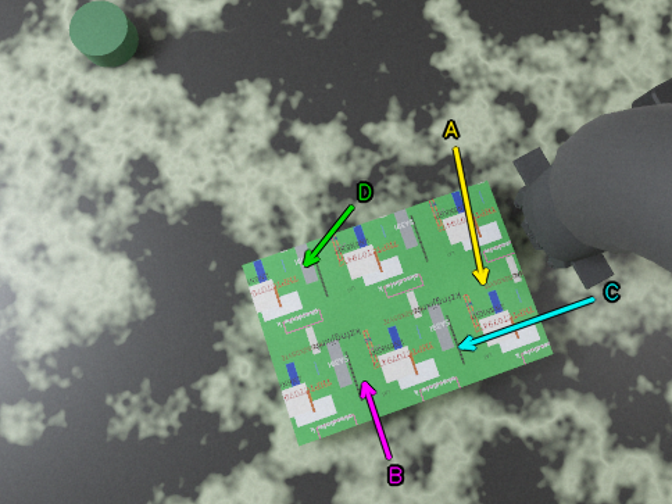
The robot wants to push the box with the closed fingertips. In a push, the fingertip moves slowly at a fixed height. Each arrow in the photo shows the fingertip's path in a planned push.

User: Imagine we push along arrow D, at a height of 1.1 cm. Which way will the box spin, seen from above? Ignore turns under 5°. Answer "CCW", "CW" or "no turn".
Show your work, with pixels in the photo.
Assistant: The push goes from [351, 207] to [306, 264].
In the photo, it goes mostly down.
The center of mass is at [395, 309].
The push's line passes left of the center of mass.
Pushing down, left of the center of mass, turns it counterclockwise.
Answer: CCW
